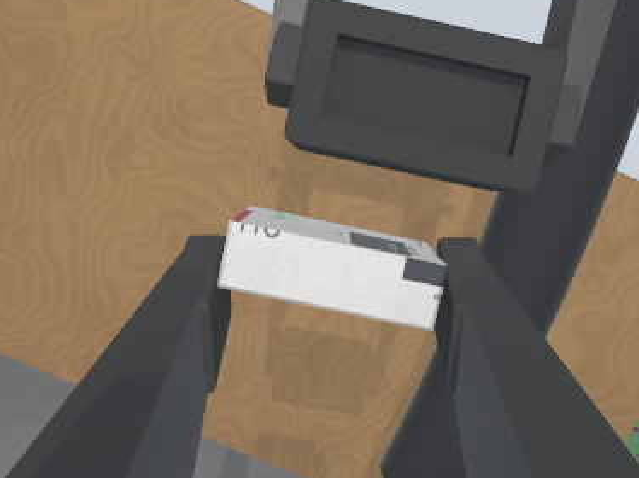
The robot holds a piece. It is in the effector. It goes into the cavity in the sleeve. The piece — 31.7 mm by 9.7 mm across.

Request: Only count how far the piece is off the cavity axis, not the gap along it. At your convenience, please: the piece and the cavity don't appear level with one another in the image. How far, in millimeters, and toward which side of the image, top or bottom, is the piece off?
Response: Toward the bottom, 28.5 mm
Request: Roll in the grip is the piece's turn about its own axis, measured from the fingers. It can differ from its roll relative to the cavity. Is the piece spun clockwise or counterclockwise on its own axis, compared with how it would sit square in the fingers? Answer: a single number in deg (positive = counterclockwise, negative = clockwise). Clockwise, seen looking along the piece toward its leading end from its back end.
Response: -11
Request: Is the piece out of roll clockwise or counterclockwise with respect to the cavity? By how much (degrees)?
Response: 0°
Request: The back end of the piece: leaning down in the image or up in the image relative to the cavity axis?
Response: Down
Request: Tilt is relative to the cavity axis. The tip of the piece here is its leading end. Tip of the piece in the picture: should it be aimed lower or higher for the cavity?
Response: lower
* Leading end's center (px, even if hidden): [333, 250]
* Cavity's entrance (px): [425, 95]
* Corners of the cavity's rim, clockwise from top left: [337, 33], [531, 76], [512, 157], [320, 115]
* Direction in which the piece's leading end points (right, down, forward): [0.00, -0.14, 0.99]
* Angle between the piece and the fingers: 21°
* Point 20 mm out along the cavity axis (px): [439, 82]
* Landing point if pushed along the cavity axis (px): [333, 244]
